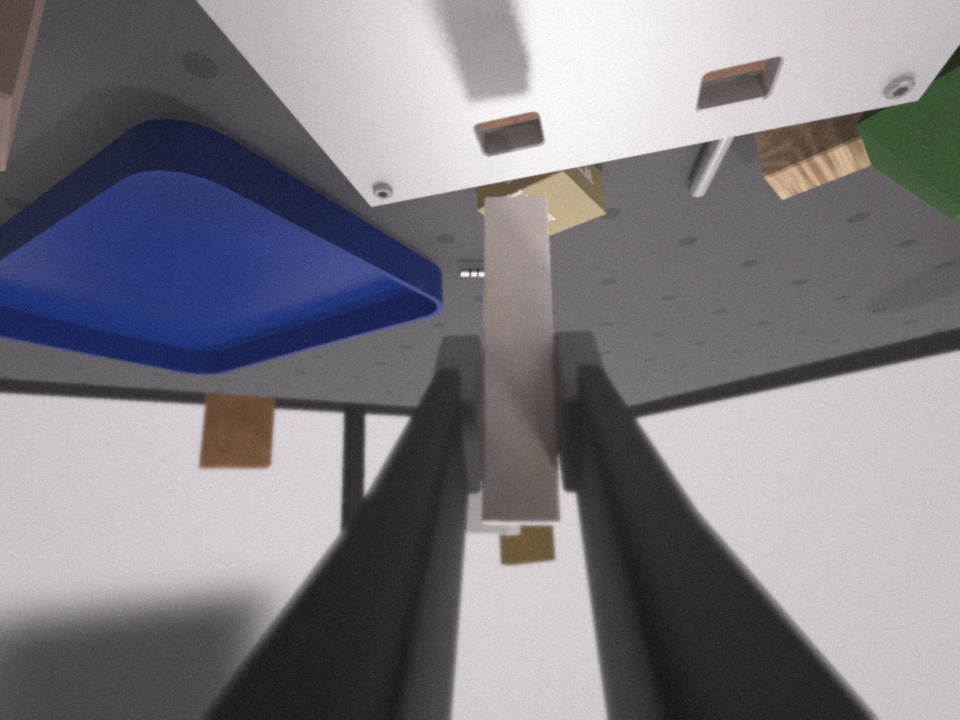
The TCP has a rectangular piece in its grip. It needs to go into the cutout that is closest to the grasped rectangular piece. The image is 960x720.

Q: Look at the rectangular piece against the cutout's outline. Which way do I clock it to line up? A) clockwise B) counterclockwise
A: B
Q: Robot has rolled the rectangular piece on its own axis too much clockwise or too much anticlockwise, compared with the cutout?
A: clockwise
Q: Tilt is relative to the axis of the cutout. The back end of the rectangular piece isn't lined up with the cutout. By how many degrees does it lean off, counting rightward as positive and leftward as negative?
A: -2.6°
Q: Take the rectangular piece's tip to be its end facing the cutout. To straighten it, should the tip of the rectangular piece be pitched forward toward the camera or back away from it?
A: The tip should be pitched forward toward the camera.
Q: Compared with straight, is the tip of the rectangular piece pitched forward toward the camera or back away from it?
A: The tip is pitched back away from the camera.
